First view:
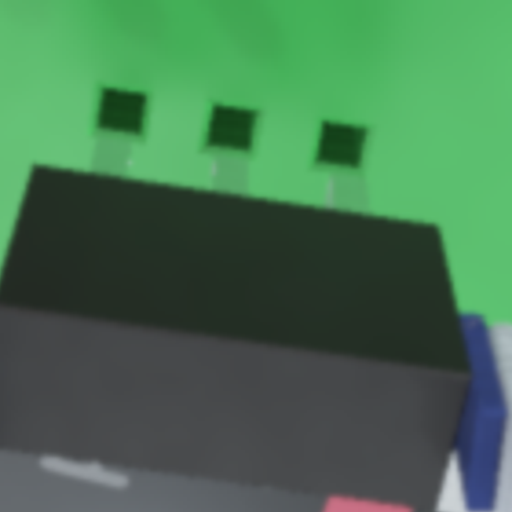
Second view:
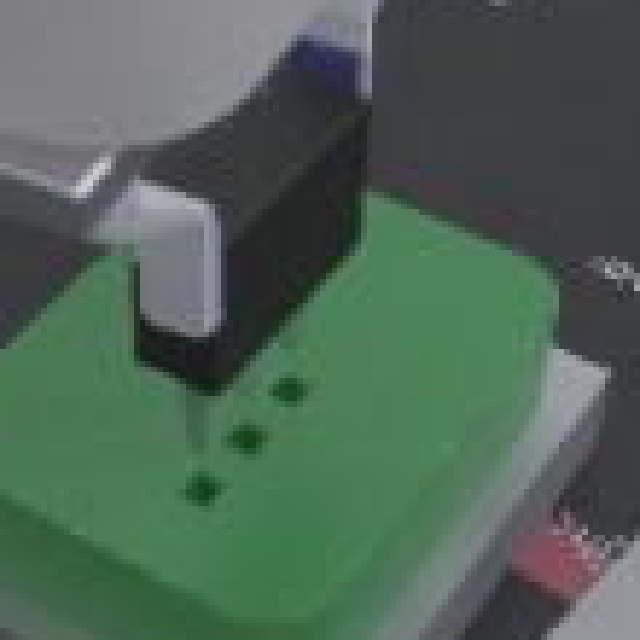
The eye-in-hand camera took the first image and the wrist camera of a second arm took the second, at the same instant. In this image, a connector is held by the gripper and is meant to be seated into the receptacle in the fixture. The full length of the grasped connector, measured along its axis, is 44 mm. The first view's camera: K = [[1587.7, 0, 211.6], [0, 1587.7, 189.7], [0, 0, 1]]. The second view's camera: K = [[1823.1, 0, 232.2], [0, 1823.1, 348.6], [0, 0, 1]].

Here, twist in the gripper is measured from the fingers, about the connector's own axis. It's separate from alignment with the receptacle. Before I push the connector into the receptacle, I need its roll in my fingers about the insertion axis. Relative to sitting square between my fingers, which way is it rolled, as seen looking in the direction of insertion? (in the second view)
Clockwise

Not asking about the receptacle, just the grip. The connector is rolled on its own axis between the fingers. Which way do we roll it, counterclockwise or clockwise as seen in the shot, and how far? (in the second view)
Counterclockwise, 7.0°

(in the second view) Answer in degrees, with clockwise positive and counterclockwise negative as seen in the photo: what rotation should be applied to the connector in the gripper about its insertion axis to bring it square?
-7.0°
